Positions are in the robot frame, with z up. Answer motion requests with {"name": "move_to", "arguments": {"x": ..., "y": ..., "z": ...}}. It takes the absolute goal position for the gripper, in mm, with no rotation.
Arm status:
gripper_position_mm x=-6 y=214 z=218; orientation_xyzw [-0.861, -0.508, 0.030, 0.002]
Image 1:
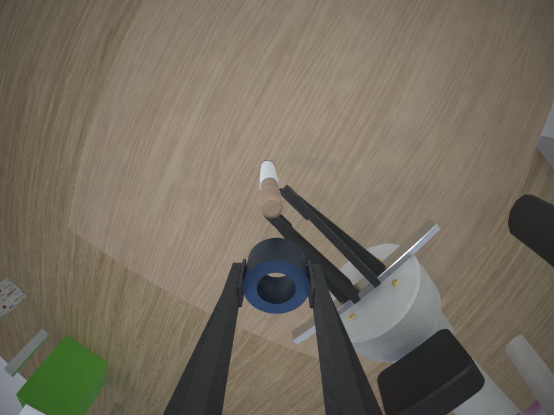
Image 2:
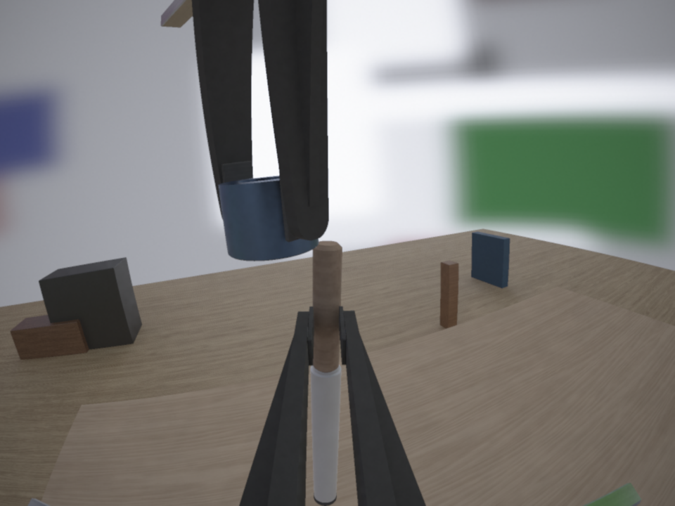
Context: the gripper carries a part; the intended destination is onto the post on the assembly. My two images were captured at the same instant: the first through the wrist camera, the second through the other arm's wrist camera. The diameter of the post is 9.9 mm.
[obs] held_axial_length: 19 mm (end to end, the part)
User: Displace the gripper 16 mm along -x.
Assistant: {"name": "move_to", "arguments": {"x": -22, "y": 214, "z": 218}}

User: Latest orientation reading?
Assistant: [-0.861, -0.508, 0.030, 0.002]
